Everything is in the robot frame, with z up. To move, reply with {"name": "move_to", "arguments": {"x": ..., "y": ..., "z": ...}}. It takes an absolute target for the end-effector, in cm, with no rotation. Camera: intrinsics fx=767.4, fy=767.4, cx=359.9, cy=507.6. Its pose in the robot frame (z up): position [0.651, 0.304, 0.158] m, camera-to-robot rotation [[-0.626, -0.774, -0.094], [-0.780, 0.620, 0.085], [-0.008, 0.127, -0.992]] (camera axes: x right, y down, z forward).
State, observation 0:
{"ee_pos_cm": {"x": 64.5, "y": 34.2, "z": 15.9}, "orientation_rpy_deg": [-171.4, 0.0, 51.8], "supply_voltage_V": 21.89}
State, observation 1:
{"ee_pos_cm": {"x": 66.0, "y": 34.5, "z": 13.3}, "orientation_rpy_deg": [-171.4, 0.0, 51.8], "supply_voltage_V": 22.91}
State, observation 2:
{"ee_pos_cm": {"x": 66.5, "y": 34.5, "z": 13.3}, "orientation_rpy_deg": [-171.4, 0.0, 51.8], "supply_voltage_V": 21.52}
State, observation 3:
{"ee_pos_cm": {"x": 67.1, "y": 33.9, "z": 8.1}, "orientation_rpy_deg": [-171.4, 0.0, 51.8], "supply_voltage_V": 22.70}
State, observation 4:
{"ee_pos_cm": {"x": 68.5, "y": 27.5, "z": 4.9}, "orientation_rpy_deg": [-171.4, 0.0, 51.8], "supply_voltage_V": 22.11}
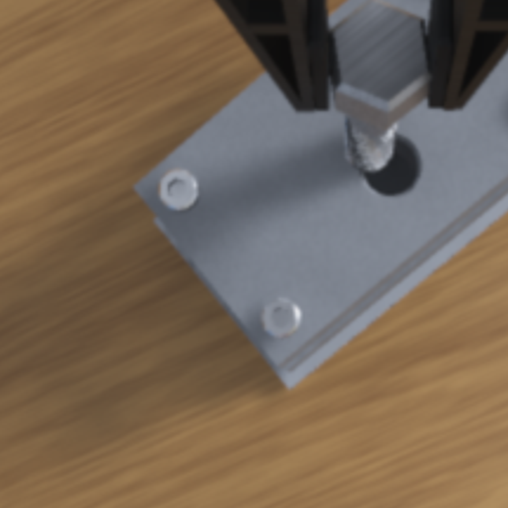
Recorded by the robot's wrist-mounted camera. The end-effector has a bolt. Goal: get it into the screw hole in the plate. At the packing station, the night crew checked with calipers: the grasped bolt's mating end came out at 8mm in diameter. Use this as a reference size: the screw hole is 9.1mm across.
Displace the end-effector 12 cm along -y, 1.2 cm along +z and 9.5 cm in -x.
{"name": "move_to", "arguments": {"x": 59.0, "y": 15.5, "z": 6.1}}

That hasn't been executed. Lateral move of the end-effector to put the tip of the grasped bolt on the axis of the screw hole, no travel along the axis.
{"name": "move_to", "arguments": {"x": 68.1, "y": 27.4, "z": 4.9}}

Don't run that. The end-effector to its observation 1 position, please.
{"name": "move_to", "arguments": {"x": 66.0, "y": 34.5, "z": 13.3}}
